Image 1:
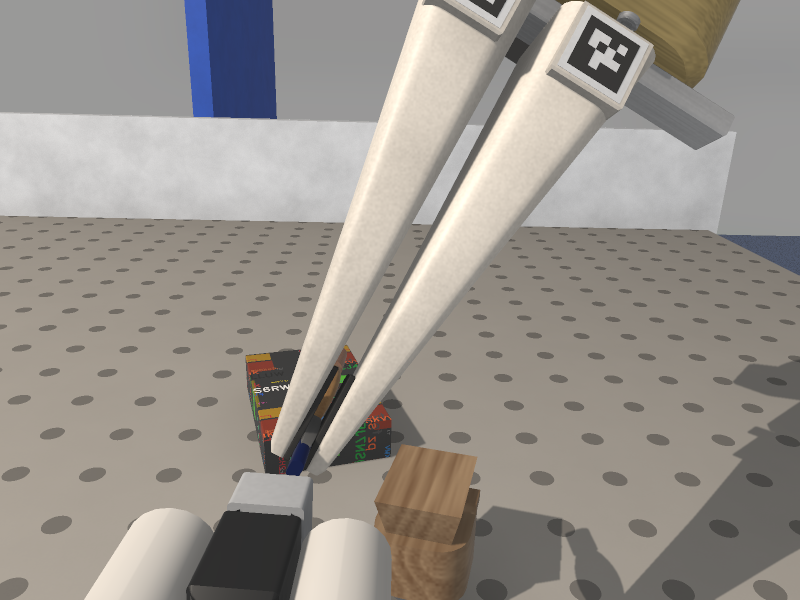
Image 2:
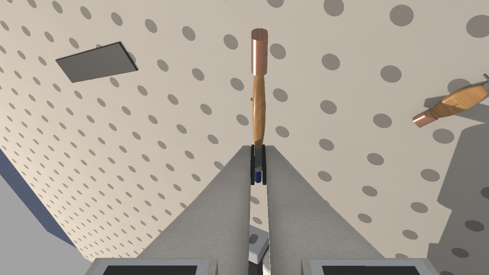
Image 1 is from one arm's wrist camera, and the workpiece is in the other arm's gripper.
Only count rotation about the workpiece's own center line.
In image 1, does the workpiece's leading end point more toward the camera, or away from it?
toward
